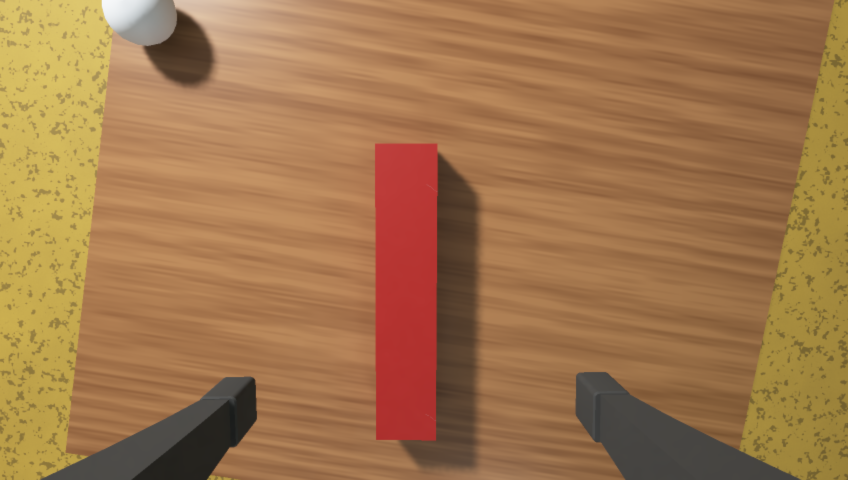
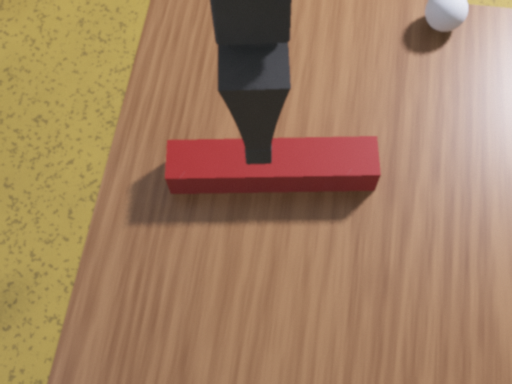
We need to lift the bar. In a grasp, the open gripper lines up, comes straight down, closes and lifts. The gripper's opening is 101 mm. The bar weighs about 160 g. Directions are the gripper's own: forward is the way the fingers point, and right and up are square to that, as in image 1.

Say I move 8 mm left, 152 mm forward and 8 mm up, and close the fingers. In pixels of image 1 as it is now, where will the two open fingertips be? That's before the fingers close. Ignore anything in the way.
(324, 291) and (489, 289)

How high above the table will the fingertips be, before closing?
7 mm

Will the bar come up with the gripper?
Yes

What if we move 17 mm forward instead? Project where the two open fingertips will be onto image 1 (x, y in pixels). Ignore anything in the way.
(272, 380) and (560, 376)

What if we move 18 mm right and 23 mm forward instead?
(326, 374) and (605, 370)

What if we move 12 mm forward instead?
(267, 385) and (565, 381)

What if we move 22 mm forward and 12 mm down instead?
(277, 409) and (557, 405)
